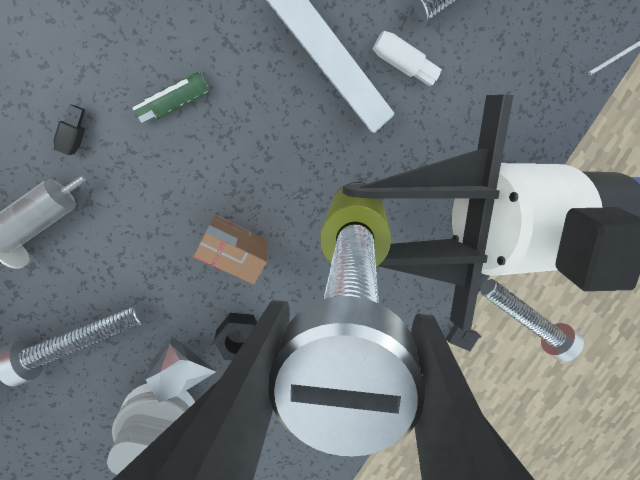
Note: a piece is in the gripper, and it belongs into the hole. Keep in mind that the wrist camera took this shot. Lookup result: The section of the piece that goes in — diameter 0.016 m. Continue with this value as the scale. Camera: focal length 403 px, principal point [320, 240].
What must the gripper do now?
It's lined up and straight, so push it straight in.

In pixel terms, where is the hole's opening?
[355, 240]

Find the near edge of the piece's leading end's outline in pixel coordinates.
[356, 225]

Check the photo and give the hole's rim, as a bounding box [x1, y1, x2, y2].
[335, 221, 374, 258]

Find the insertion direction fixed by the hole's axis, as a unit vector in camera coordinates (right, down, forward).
[0.10, -0.29, 0.95]

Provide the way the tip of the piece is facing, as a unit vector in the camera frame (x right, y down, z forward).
[0.10, -0.29, 0.95]

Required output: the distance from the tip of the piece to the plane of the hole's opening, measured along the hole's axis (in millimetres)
1.8

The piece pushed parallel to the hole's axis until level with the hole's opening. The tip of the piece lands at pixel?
[355, 240]

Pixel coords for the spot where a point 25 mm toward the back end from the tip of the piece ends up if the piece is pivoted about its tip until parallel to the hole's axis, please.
[353, 261]

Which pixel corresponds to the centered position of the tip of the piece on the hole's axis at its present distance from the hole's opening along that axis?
[355, 241]

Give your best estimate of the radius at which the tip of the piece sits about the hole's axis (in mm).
0.0
